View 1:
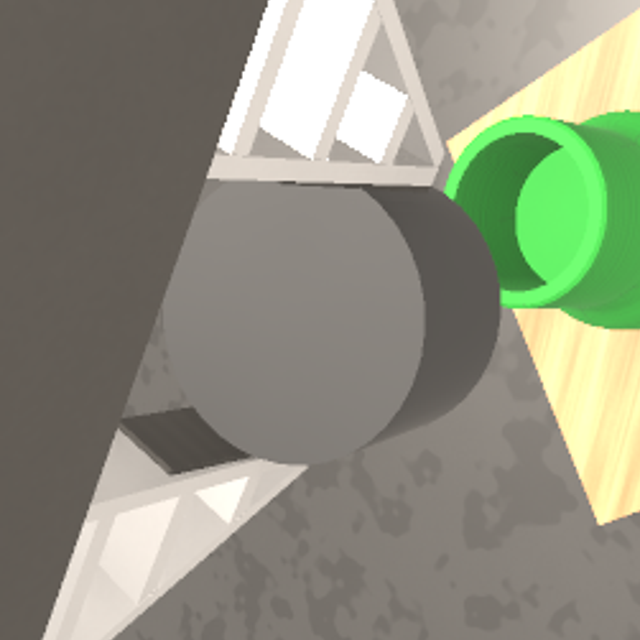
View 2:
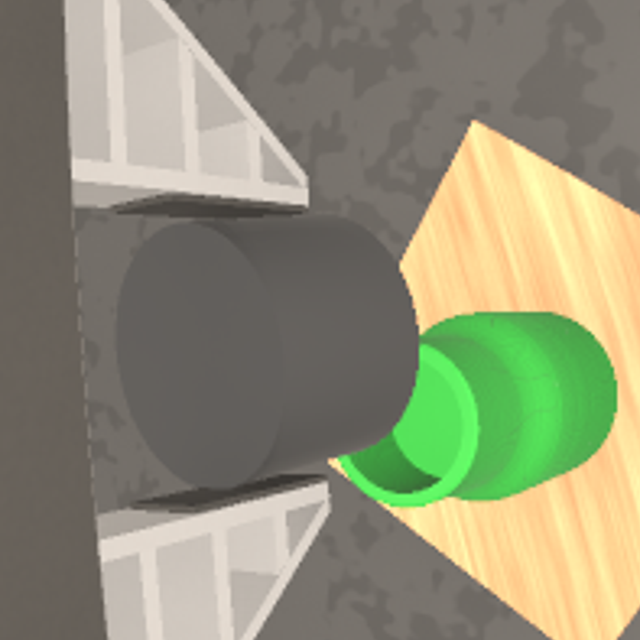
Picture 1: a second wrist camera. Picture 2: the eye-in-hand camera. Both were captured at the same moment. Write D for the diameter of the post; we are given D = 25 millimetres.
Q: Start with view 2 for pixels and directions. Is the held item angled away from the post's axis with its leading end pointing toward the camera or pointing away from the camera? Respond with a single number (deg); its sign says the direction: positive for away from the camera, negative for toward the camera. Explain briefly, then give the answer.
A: Leading end at [328, 334]
20 mm back along its center line: [208, 355]
If it were straight, that would be at [235, 339]
The difference has a component of 31.4 px away from the camera
At about 6.82 px/mm, that's 31.4 / 6.82 = 4.6 mm
Its tail end leans asin(4.6 / 20) = 13° that way, so its leading end points toward the camera
Final answer: -13
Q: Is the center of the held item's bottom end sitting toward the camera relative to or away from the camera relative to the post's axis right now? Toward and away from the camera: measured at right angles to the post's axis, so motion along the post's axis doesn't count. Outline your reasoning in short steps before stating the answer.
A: View 2: leading end at [328, 334], post at [399, 424]
View 1: leading end at [378, 303], post at [517, 212]
Let g be the gap along the axis, d the offset away from view 2's camera, and s the offset downward in view 2
s ≈ -13.7 mm
In view 2 it looks 6.6 mm out along the axis: 0.48 g + 0.87 d + 0.08 s = 6.6
In view 1 it looks 15.5 mm out along the axis: 0.53 g - 0.8 d - 0.26 s = 15.5
Solving: g = 19.6 mm, d = -2.0 mm
Final answer: toward
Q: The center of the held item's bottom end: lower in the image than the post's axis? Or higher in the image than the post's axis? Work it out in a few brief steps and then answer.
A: Leading end at [328, 334], post at [399, 424]
Gap along the axis ≈ 19.3 mm
Pushed straight on, it lands at [398, 330]
Its miss has a component of 93.6 px up in the image
Scale that way ≈ 6.85 px/mm
Offset = 93.6 / 6.85 = 13.7 mm
Final answer: higher
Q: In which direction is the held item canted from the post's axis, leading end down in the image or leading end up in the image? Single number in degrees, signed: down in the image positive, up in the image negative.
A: -3
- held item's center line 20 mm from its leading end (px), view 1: [297, 314]
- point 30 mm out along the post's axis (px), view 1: [370, 200]
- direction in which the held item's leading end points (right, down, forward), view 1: [0.47, -0.10, 0.88]
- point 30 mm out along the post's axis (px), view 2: [283, 449]
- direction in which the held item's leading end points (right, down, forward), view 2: [0.73, -0.16, 0.66]
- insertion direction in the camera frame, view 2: [0.57, -0.08, 0.82]
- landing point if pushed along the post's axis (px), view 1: [469, 301]
